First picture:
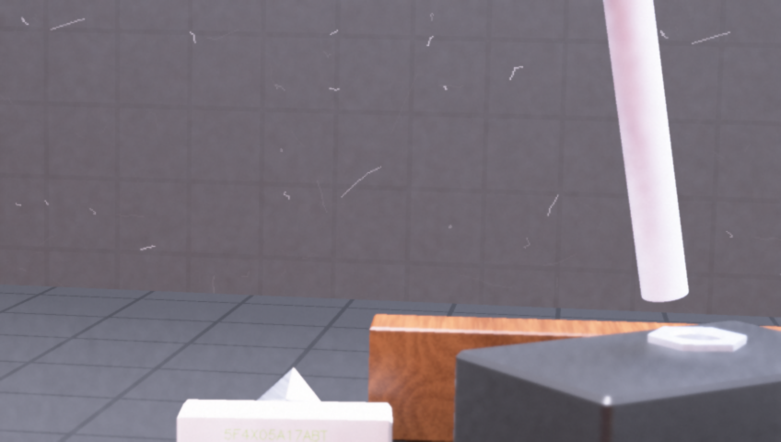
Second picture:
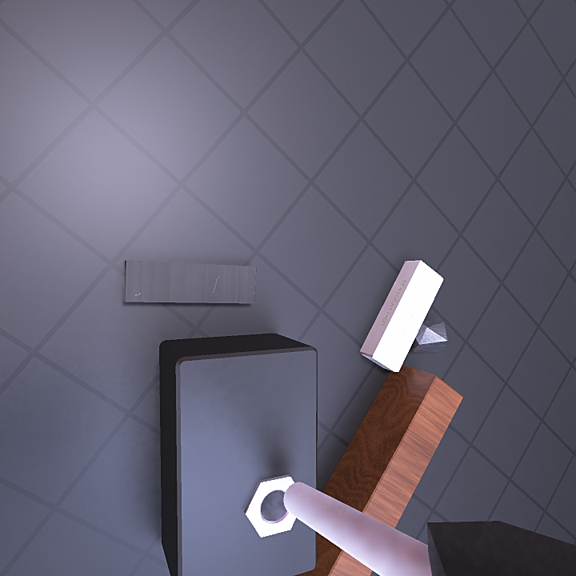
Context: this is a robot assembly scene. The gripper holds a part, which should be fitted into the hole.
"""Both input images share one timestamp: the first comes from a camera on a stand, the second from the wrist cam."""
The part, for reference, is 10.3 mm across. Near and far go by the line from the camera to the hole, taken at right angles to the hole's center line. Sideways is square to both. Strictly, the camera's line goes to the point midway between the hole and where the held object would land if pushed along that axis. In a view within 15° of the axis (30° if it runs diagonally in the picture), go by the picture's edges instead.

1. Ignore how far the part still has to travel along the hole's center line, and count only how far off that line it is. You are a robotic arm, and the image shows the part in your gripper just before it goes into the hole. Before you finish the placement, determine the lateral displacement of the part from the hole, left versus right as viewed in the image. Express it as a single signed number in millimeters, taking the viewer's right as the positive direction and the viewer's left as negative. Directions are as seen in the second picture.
+7 mm

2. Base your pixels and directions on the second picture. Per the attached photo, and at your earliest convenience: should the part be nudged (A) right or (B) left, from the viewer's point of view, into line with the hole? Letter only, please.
B

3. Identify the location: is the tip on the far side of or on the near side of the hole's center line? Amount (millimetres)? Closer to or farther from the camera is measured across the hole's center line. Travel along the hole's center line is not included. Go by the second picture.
near side, 3 mm

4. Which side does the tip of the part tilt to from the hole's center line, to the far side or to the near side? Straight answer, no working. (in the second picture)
far side

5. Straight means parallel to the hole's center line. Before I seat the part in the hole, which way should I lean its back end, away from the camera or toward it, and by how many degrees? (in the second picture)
Away from the camera, by 11 degrees.
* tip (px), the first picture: x=664, y=293
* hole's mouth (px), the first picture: x=697, y=335
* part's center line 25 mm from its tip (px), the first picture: x=651, y=187
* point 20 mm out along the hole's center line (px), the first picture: x=701, y=247
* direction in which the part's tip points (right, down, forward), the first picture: [0.16, 0.95, 0.25]
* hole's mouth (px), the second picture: x=275, y=506
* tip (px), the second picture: x=297, y=498
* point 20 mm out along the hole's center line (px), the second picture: x=300, y=538
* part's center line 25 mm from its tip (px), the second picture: x=333, y=519
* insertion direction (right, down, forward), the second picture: [-0.41, -0.05, 0.91]
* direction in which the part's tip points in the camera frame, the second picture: [-0.39, 0.18, 0.90]
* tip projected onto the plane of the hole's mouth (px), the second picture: x=286, y=485
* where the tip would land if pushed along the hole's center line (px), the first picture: x=663, y=334

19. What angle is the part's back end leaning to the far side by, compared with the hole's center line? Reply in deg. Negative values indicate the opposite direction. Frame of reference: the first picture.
-10

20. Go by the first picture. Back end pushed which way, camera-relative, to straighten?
Away from the camera.
